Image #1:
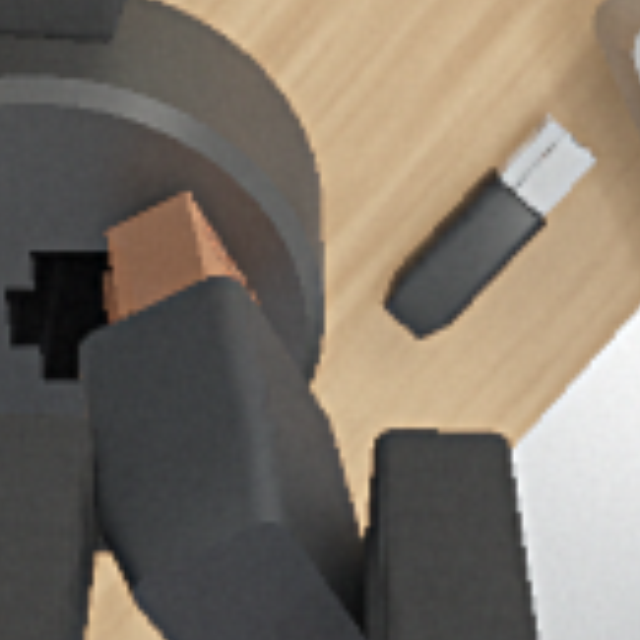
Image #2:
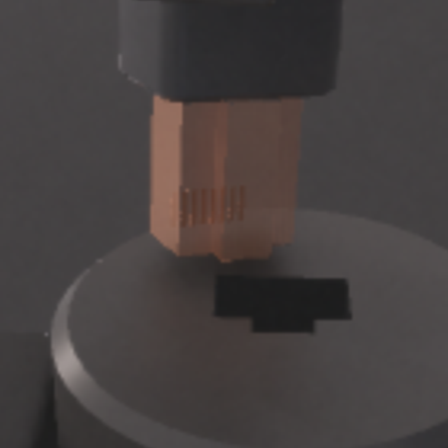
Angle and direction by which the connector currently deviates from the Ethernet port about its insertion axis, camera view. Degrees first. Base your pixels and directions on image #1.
26° counterclockwise
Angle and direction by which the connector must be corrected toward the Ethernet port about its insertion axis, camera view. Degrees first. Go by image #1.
26° clockwise
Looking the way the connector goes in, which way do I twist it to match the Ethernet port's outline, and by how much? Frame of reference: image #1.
Clockwise, 26°
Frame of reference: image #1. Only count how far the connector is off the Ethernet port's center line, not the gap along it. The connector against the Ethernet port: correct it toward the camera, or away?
away
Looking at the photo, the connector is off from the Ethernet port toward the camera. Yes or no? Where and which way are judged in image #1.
Yes
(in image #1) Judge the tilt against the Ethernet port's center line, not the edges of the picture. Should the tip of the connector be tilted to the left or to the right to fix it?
The tip should be tilted to the right.
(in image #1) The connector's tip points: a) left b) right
a
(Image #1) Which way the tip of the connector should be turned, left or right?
It should be turned to the right.
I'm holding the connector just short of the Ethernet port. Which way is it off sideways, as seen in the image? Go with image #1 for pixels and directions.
Right.
